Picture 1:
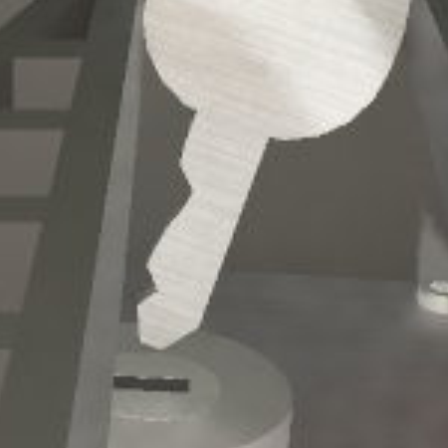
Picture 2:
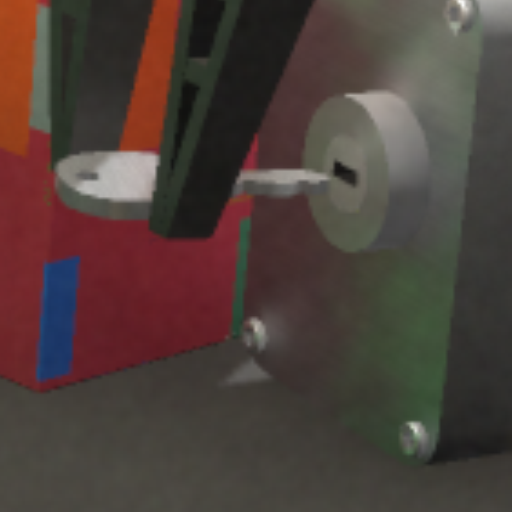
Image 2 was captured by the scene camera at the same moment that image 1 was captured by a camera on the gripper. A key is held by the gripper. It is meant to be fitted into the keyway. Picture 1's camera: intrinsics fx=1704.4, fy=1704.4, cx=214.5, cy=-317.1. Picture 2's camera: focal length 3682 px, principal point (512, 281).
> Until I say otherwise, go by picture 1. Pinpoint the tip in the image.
(151, 340)
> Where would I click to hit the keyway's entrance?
(149, 384)
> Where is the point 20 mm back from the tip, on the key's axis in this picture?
(228, 131)
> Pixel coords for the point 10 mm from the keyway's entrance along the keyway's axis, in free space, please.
(157, 273)
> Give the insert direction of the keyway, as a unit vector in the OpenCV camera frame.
[-0.07, 1.00, 0.05]
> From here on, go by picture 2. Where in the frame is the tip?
(327, 183)
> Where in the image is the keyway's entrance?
(345, 173)
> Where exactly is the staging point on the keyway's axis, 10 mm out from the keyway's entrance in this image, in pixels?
(292, 179)
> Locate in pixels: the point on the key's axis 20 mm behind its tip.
(205, 184)
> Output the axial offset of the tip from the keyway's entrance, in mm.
3.4 mm
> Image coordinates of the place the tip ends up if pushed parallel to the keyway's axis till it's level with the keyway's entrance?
(345, 181)
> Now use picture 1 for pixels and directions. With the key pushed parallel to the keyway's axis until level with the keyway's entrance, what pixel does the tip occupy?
(148, 377)
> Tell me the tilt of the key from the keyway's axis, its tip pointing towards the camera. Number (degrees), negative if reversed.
1
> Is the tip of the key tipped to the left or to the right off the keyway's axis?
Left
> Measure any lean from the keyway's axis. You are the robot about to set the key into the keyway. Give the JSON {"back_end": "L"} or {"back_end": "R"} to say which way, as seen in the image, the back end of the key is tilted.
{"back_end": "R"}
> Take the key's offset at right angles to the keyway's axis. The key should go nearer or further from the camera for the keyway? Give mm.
Nearer, 1.3 mm.
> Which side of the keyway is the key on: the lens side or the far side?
the far side
